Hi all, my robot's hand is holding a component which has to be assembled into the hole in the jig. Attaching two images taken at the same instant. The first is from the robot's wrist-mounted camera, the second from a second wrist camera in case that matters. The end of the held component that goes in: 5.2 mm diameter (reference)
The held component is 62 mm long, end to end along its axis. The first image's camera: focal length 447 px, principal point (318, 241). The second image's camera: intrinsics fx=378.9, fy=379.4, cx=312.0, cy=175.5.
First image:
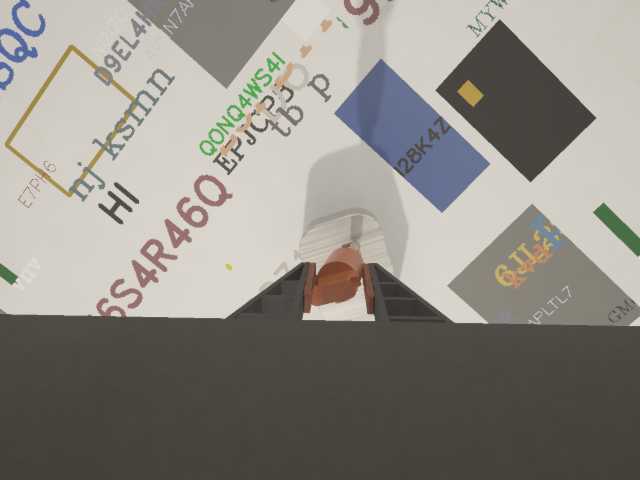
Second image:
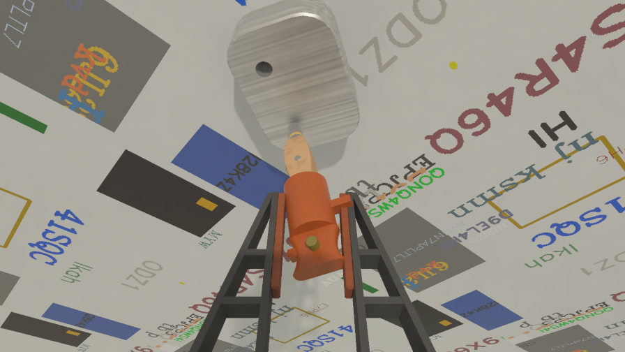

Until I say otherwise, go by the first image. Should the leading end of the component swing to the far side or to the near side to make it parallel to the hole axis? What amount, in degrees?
Near side, 3°

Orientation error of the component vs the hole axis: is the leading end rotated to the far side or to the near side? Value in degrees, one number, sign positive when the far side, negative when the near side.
3

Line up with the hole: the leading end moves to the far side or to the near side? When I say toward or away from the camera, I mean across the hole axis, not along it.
Far side

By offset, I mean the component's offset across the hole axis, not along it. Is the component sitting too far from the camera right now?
No

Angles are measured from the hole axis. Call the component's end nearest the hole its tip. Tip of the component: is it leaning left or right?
Right.

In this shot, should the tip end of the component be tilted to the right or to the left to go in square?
It should be tilted to the left.
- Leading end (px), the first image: (354, 246)
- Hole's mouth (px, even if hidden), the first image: (375, 294)
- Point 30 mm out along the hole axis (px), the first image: (380, 322)
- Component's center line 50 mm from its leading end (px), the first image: (337, 281)
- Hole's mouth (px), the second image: (264, 69)
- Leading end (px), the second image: (294, 127)
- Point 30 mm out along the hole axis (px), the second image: (254, 121)
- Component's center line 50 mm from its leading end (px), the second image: (313, 233)
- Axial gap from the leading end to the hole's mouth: 2.3 mm
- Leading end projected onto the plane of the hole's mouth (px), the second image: (294, 124)
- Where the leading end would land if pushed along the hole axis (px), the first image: (354, 245)
